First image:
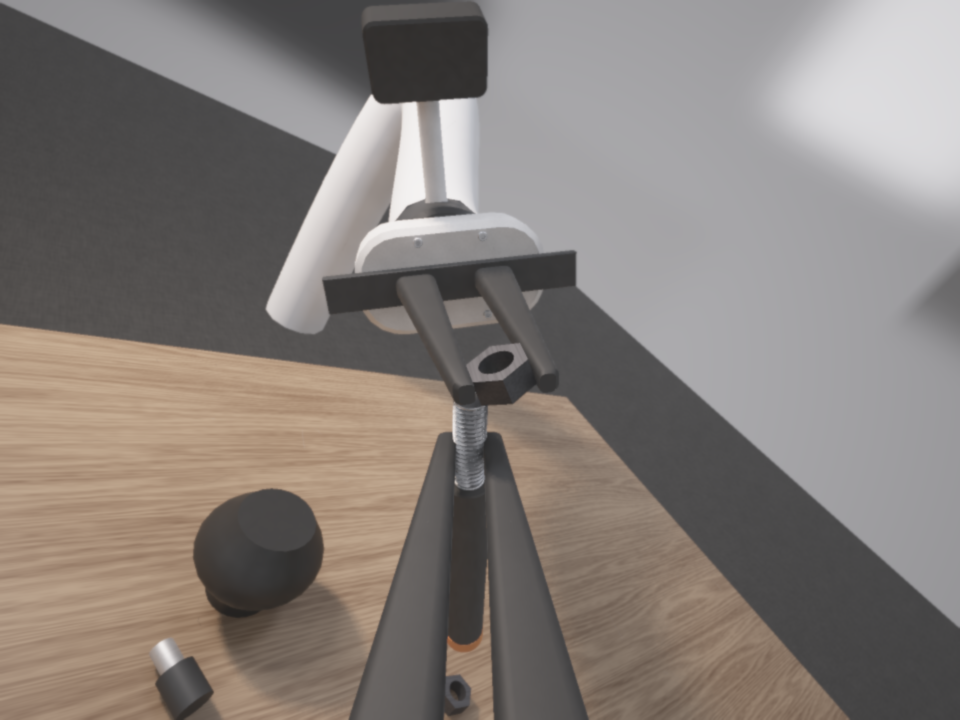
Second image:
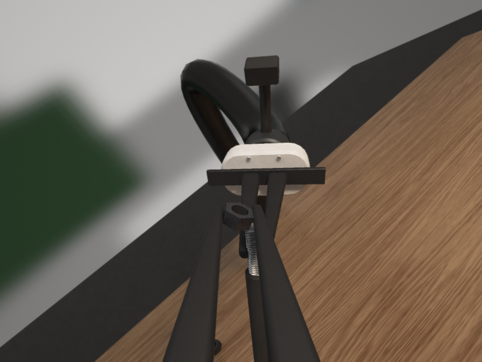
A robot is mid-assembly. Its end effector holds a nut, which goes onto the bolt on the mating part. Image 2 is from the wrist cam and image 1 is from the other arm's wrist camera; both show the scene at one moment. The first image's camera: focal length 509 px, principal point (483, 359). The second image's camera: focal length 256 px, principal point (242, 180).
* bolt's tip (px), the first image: (470, 398)
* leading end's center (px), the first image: (506, 386)
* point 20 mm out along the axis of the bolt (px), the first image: (472, 346)
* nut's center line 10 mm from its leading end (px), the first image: (496, 362)
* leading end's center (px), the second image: (235, 222)
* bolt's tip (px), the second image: (252, 226)
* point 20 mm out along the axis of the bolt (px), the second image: (250, 200)
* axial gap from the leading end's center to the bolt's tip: 4.3 mm
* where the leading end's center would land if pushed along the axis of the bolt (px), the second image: (236, 227)
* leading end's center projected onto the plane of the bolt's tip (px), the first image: (505, 396)
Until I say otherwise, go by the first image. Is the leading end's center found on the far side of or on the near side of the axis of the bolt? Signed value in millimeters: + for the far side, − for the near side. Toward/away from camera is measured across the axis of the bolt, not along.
2.0
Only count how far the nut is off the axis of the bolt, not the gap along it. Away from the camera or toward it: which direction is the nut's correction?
Toward the camera.
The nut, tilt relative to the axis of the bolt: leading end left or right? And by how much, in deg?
22 degrees right
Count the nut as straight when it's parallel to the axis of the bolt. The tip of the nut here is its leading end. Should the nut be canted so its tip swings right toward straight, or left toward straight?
Left
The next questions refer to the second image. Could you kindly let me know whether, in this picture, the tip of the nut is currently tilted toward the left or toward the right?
The tip is tilted toward the left.
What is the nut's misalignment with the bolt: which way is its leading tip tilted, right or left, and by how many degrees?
Left, 22 degrees
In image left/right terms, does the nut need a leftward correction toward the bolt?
No
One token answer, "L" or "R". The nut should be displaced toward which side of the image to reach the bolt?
R
